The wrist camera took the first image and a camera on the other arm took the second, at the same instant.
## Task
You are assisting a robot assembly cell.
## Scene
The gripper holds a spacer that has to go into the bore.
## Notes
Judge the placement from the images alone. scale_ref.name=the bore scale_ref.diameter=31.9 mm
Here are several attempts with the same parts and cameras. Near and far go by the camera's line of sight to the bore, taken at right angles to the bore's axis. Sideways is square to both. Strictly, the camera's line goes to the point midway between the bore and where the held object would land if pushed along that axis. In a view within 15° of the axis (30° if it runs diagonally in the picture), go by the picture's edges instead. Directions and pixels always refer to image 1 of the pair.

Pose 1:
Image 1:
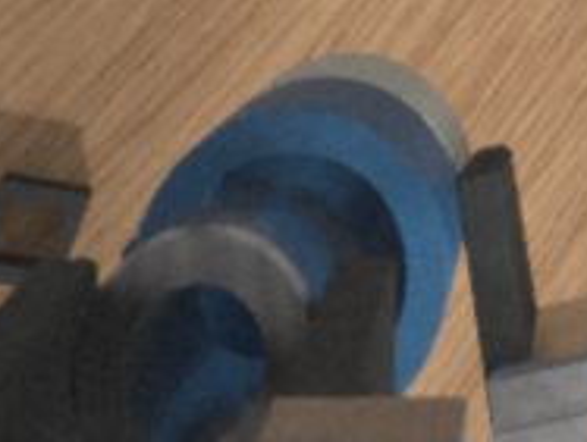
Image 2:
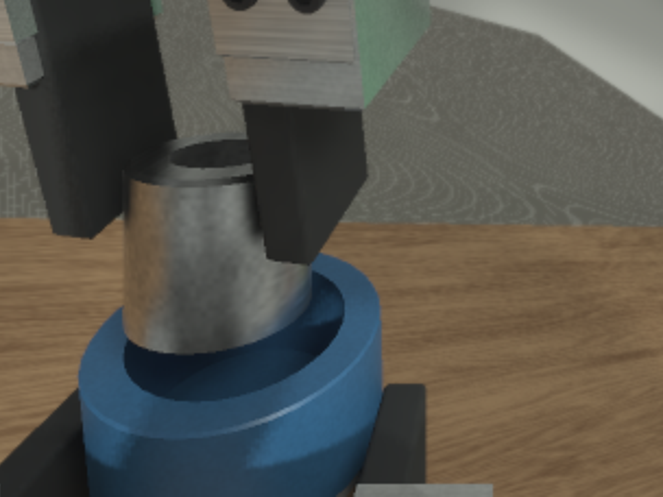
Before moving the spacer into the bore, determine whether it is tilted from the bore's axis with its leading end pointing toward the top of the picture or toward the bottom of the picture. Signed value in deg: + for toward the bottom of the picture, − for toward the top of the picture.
7.1

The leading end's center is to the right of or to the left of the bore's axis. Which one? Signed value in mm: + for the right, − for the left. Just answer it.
-2.7

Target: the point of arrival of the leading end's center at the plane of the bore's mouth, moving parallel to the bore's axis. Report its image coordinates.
(268,280)

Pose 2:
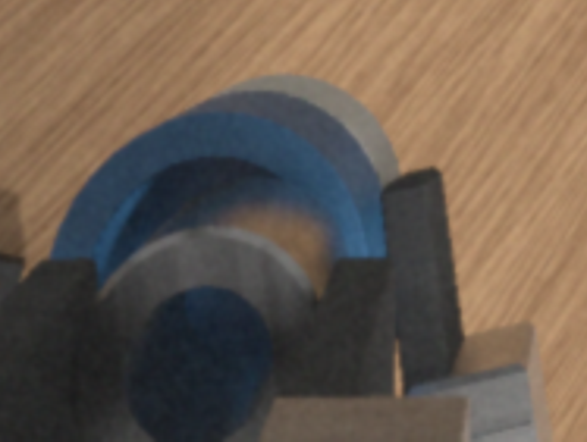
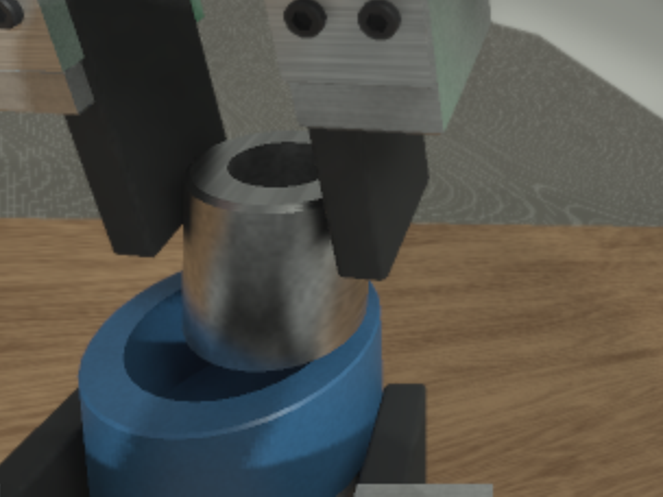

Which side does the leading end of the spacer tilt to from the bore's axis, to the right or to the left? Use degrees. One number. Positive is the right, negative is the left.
-4.6

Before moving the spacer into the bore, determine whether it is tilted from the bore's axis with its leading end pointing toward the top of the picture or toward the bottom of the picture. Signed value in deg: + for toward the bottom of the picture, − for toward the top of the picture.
0.6

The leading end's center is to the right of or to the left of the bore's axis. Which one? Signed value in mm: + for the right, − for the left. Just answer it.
6.3

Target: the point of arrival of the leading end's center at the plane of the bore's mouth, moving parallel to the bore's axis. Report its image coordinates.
(253,280)

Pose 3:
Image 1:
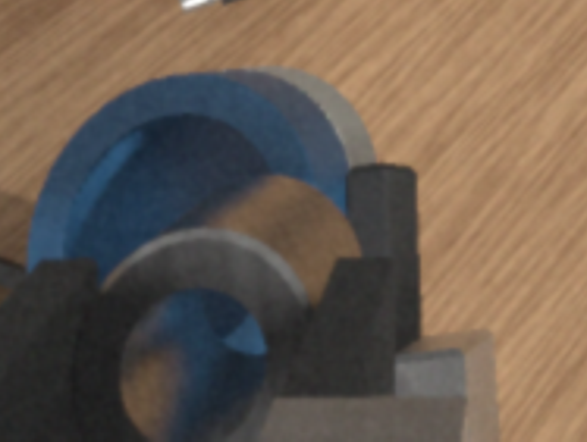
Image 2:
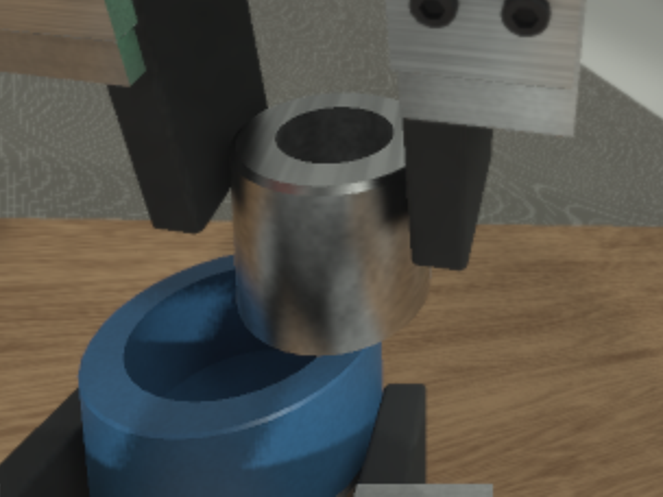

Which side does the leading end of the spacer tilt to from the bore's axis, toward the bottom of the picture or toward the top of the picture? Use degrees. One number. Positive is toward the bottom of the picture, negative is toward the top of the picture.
-7.4

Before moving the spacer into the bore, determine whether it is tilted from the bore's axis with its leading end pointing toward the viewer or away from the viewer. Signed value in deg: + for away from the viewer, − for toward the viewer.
0.7

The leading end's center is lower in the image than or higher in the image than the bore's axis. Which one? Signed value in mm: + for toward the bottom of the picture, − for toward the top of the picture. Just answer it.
11.5

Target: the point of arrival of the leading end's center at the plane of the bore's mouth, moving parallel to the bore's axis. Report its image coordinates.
(289,267)
